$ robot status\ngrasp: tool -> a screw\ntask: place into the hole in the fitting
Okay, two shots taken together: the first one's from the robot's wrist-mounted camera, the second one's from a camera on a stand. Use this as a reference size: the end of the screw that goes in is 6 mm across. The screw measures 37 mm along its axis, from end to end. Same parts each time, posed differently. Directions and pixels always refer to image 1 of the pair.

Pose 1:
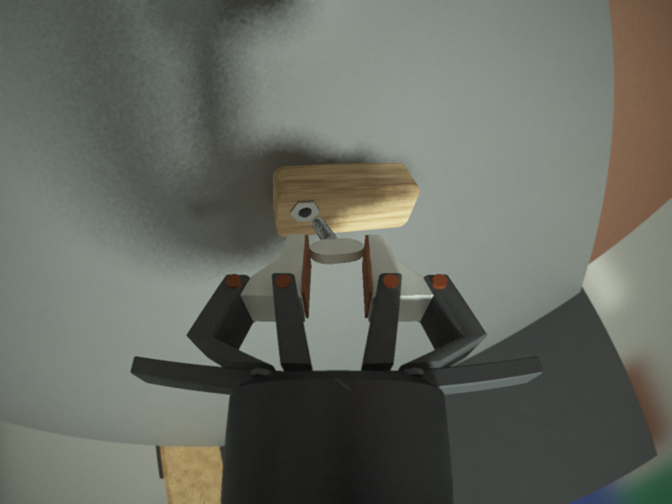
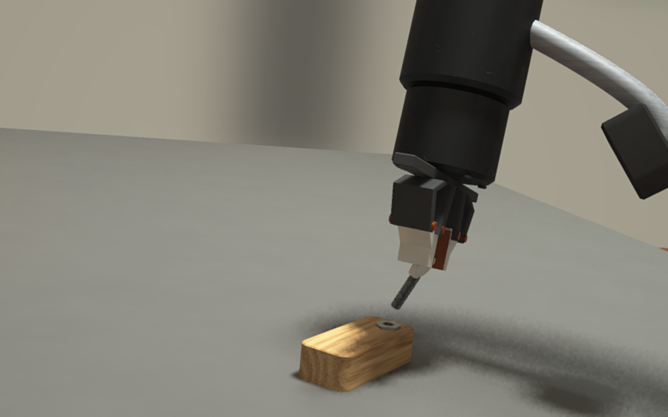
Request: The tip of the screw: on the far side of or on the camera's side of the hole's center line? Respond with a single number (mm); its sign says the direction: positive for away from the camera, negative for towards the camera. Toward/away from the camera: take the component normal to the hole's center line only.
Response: -4
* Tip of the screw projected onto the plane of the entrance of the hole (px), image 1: [312, 204]
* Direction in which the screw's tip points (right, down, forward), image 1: [-0.27, -0.40, 0.87]

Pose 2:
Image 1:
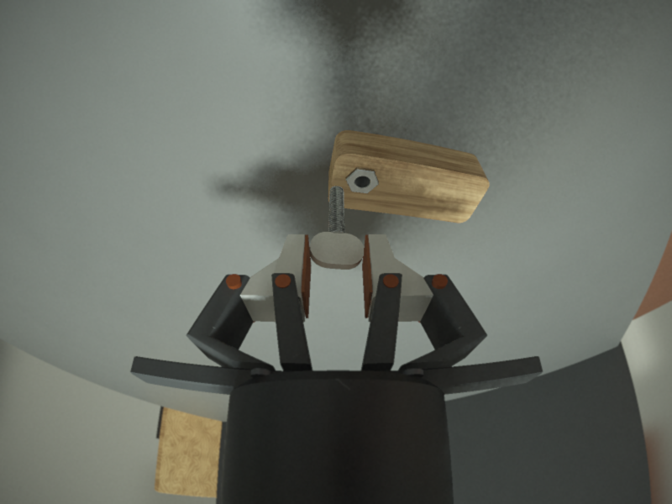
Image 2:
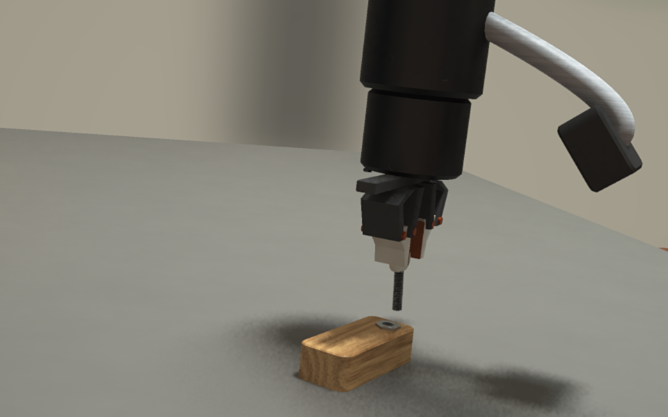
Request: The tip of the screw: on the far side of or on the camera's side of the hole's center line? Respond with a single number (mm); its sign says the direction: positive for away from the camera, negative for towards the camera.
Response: -1
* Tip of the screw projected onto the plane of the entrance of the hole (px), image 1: [336, 181]
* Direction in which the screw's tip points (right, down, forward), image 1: [0.00, -0.83, 0.56]

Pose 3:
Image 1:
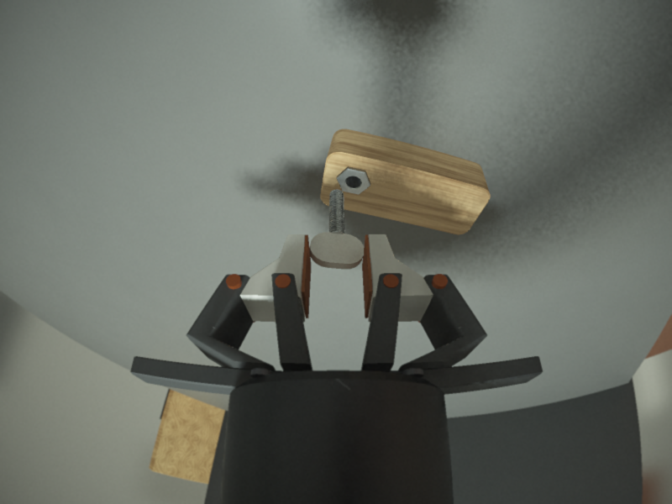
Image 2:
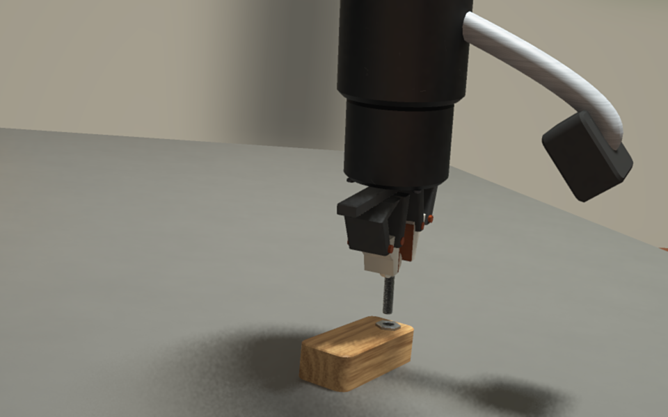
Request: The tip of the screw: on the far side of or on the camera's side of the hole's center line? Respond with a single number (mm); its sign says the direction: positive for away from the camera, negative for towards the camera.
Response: 4
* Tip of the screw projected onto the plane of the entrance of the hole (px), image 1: [338, 187]
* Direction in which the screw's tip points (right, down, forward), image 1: [0.00, -0.79, 0.62]

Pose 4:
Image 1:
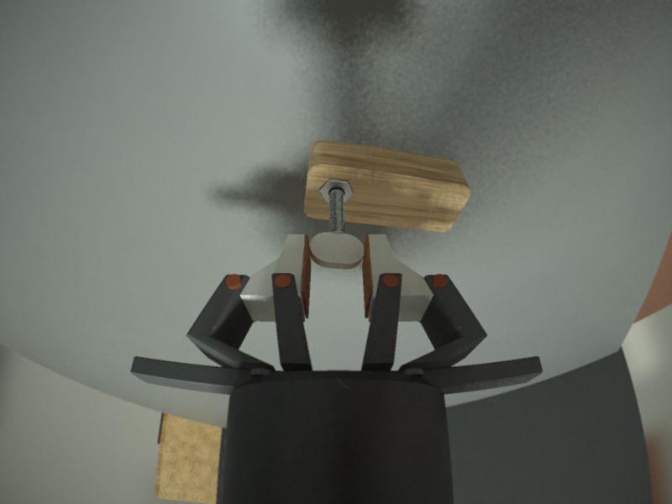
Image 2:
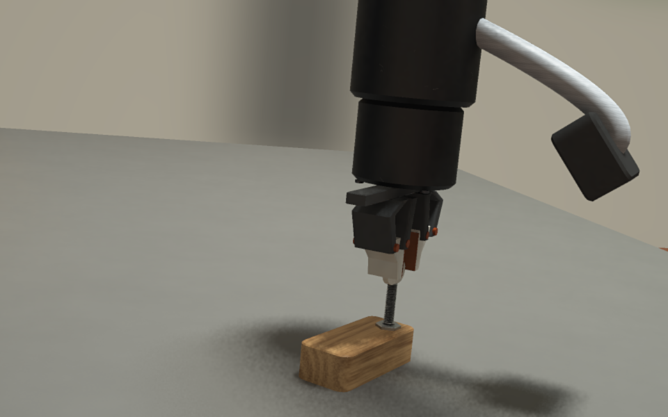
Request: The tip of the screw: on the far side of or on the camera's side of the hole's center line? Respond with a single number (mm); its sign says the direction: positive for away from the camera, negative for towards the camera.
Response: 0
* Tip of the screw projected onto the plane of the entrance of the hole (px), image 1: [336, 193]
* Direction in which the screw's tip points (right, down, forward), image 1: [0.00, -0.79, 0.62]

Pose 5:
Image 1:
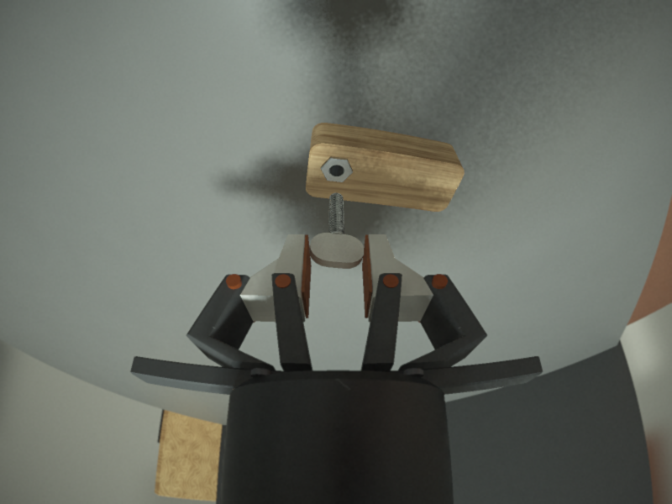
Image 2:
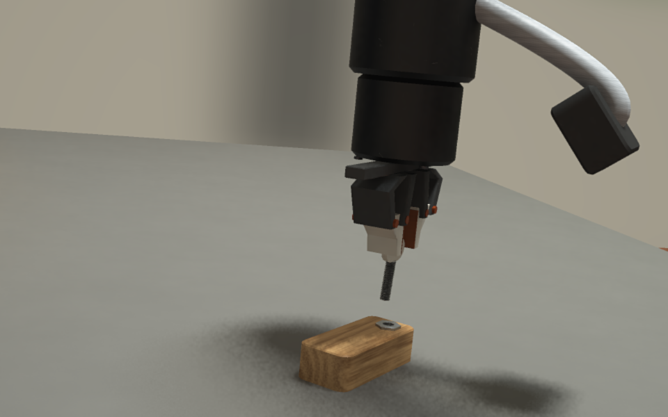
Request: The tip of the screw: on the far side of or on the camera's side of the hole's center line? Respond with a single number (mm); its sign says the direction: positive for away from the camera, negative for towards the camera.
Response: 4
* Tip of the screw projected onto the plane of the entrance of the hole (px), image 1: [336, 177]
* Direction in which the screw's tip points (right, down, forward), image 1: [-0.01, -0.74, 0.67]

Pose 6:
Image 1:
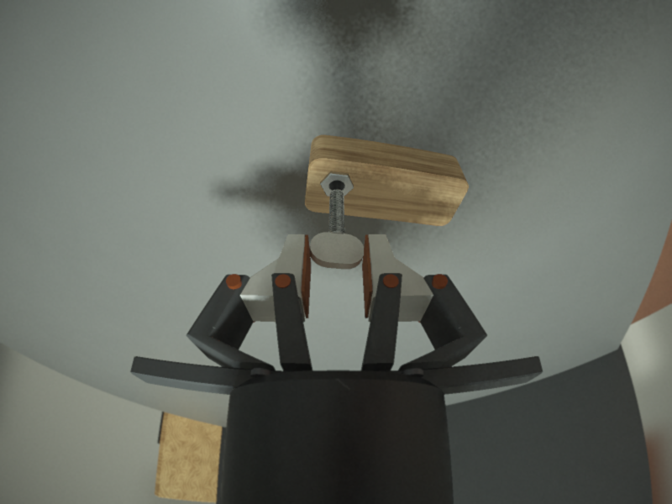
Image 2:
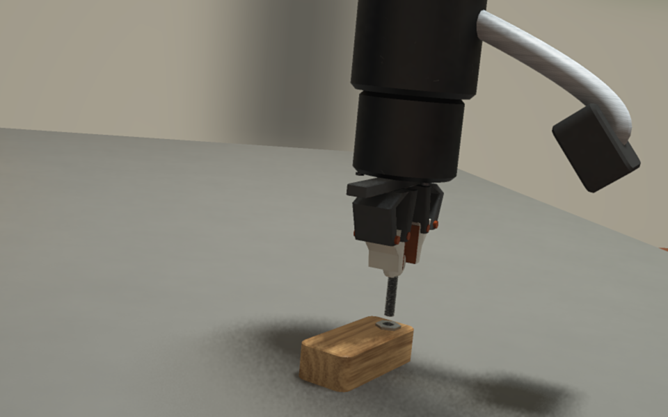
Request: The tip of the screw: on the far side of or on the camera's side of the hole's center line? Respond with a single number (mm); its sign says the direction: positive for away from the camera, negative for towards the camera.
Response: 0
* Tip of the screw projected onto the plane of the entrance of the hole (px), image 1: [336, 186]
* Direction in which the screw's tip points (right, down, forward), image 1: [0.00, -0.79, 0.62]
